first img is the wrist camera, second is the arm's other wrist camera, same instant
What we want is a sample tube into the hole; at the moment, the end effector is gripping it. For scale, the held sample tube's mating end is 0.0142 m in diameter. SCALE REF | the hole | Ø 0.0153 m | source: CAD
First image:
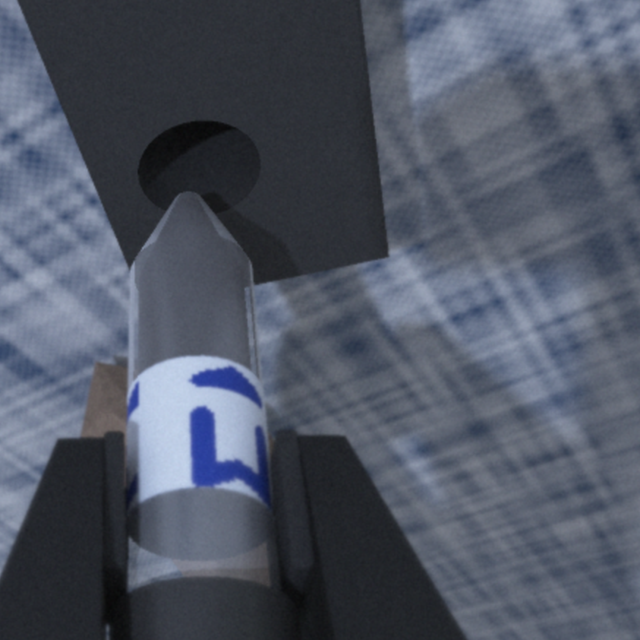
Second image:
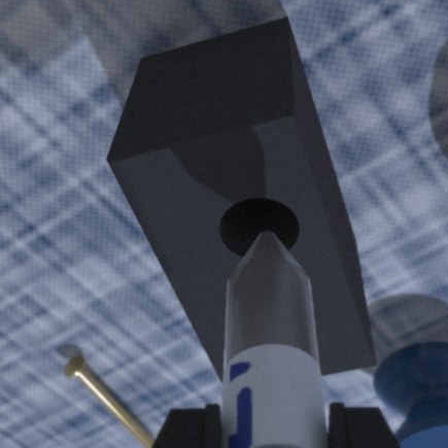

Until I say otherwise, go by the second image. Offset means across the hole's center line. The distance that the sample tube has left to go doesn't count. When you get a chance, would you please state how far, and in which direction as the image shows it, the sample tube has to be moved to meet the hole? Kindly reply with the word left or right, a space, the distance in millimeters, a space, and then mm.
left 1.5 mm
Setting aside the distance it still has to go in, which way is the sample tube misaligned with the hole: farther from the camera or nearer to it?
Nearer
